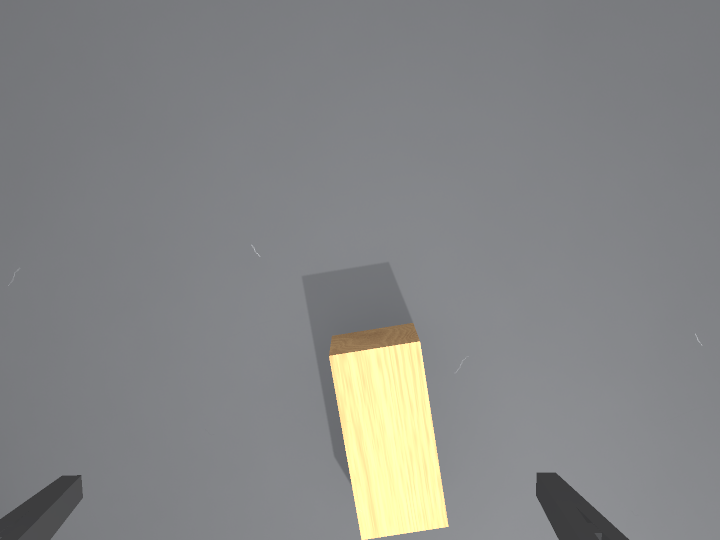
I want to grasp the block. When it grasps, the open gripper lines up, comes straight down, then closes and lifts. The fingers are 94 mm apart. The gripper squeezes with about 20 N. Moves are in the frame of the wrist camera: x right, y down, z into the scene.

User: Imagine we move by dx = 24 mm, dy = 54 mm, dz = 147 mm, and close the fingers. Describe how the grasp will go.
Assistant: It's held firmly, and lifts cleanly.

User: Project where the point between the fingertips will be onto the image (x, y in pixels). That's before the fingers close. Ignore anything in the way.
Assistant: (392, 494)

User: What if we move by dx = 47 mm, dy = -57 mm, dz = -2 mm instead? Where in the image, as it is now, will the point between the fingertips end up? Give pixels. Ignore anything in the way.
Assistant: (540, 208)

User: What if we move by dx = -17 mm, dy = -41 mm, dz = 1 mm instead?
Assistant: (226, 287)

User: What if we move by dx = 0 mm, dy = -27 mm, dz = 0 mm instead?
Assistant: (309, 353)

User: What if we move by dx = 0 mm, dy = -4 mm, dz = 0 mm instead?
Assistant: (309, 467)

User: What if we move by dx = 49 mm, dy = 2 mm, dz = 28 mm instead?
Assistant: (512, 455)

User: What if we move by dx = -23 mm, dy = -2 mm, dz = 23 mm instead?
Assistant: (224, 445)
